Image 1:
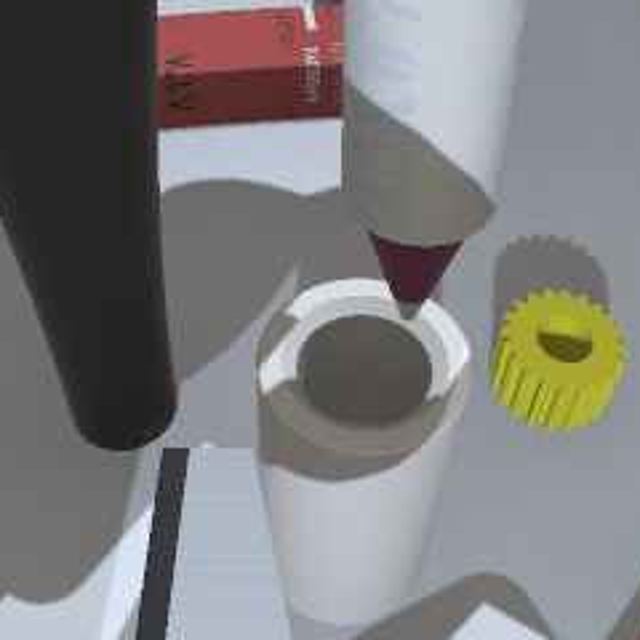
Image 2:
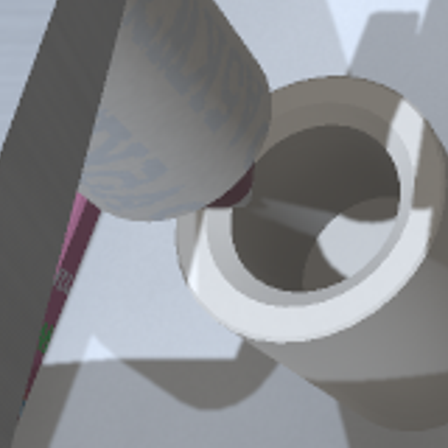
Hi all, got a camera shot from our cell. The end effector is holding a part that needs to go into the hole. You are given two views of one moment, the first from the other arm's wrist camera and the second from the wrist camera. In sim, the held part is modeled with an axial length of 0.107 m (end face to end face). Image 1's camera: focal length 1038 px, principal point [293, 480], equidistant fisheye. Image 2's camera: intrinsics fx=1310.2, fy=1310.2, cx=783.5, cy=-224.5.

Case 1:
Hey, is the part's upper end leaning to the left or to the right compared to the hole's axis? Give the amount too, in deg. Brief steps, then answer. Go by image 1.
Lower end at [407, 316]
30 mm back along its center line: [425, 129]
If it were straight, that would be at [436, 133]
The difference has a component of 11.8 px to the left
At about 9.93 px/mm, that's 11.8 / 9.93 = 1.2 mm
Its upper end leans asin(1.2 / 30) = 2° that way, so its lower end points to the right
Final answer: 2° left
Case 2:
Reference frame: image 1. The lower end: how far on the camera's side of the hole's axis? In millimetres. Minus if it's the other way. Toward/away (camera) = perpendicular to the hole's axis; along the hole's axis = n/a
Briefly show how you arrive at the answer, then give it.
Image 1: lower end at [407, 316], hole at [365, 360]
Image 2: lower end at [242, 198], hole at [311, 200]
Let g be the gap along the axis, d the offset away from image 1's camera, and s the offset to the right in image 1
s ≈ 4.5 mm
In image 1 it looks 6.0 mm out along the axis: 0.59 g + 0.81 d - 0.02 s = 6.0
In image 2 it looks 4.8 mm out along the axis: 0.42 g - 0.82 d + 0.39 s = 4.8
Solving: g = 9.1 mm, d = 0.9 mm
Final answer: -0.9
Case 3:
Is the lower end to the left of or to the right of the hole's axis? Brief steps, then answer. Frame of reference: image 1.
Lower end at [407, 316], hole at [365, 360]
Gap along the axis ≈ 9.1 mm
Pushed straight in, it lands at [400, 359]
Its miss has a component of 34.6 px to the right
Scale that way ≈ 7.7 px/mm
Offset = 34.6 / 7.7 = 4.5 mm
Final answer: right
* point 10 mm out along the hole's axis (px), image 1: [371, 312]
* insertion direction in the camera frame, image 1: [-0.01, 0.49, 0.87]
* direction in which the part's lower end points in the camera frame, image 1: [0.03, 0.51, 0.86]
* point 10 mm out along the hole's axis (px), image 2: [282, 170]
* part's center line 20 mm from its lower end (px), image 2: [177, 129]
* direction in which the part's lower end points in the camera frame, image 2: [-0.05, 0.57, 0.82]
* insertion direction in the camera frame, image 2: [-0.01, 0.57, 0.82]
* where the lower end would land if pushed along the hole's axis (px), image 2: [270, 225]
